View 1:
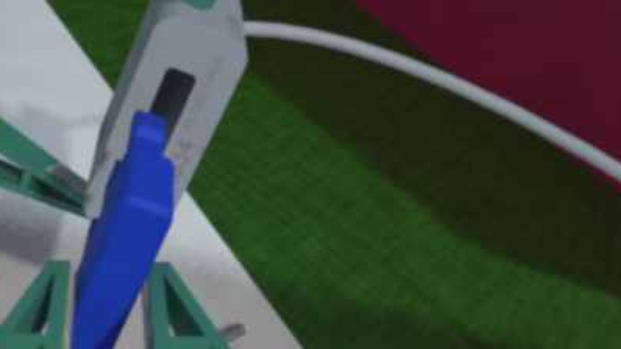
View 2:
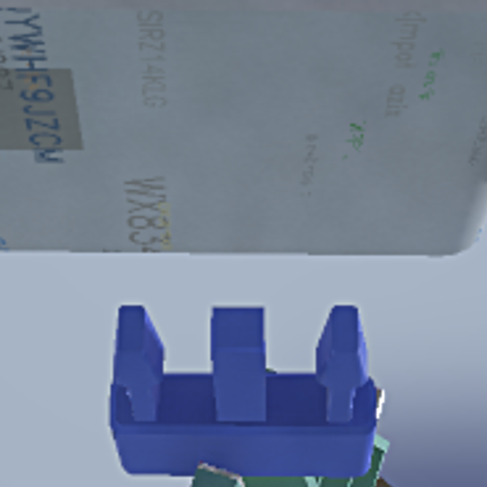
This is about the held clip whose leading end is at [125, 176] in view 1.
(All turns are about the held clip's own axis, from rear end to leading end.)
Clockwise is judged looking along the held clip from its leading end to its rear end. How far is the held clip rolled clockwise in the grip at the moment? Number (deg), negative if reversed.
-19.0
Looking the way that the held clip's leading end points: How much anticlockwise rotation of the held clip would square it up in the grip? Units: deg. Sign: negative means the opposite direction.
19.0
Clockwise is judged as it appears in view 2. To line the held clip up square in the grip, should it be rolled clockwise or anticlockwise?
Clockwise
